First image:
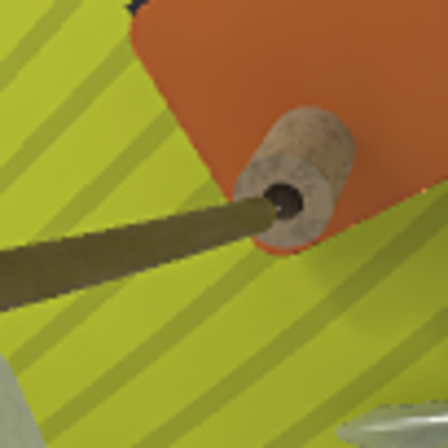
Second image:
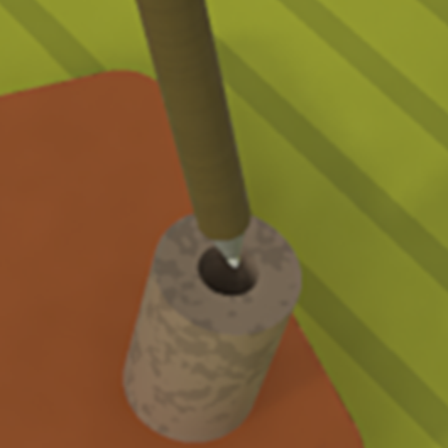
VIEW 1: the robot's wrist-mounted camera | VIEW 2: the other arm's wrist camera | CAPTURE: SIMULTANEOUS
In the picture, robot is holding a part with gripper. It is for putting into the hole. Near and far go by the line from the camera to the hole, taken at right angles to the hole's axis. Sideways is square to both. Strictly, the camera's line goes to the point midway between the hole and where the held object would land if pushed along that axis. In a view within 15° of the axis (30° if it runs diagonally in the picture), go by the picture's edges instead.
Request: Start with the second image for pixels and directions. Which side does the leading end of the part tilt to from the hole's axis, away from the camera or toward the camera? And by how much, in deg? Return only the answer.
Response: Away, 9 degrees
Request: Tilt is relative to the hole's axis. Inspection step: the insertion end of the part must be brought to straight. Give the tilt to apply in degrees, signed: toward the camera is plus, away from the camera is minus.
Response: 9°
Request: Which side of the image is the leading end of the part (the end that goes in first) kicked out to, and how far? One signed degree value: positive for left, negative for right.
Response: -16°
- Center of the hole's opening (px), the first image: (282, 202)
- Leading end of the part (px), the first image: (276, 209)
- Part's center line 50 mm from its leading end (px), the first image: (188, 234)
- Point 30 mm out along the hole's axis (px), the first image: (248, 263)
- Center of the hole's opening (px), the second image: (228, 270)
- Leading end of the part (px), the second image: (235, 264)
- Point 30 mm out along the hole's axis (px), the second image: (272, 140)
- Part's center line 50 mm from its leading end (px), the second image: (181, 42)
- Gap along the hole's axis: 3 mm
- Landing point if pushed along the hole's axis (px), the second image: (231, 274)
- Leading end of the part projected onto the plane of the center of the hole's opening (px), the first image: (279, 204)
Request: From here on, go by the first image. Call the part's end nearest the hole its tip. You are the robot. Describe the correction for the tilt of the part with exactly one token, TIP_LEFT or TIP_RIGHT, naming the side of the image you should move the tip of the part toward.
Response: TIP_LEFT
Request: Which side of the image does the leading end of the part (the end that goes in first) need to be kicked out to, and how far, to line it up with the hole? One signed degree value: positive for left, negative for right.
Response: 13°
